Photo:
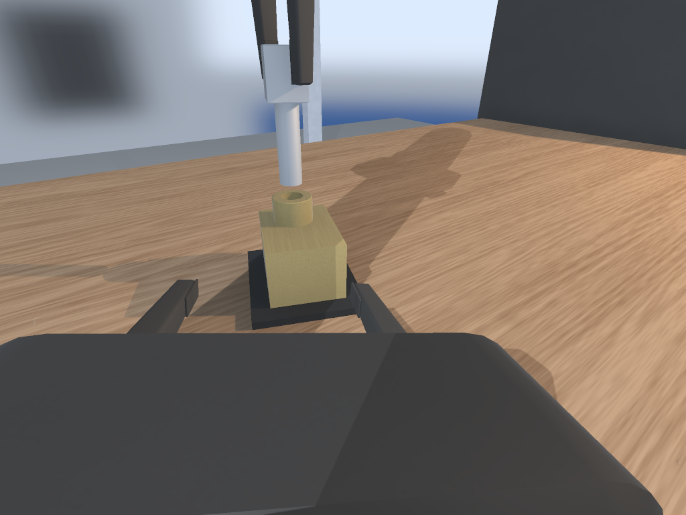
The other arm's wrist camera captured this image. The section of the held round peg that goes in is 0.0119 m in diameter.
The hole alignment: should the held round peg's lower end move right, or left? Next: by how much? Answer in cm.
0.00 cm
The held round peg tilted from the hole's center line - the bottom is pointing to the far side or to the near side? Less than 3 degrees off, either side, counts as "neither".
neither
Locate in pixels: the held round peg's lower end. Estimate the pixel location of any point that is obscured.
x=291, y=182
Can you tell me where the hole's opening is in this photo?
x=291, y=195
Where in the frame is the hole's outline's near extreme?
x=292, y=199
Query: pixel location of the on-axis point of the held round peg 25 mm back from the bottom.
x=288, y=134
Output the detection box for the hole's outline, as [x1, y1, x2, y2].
[280, 192, 303, 199]
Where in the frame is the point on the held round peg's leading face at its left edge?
x=279, y=183
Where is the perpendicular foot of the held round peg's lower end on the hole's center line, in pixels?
x=291, y=182
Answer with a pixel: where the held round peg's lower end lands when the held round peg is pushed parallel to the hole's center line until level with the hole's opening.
x=291, y=195
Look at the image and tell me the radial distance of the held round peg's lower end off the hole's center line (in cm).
0.00 cm
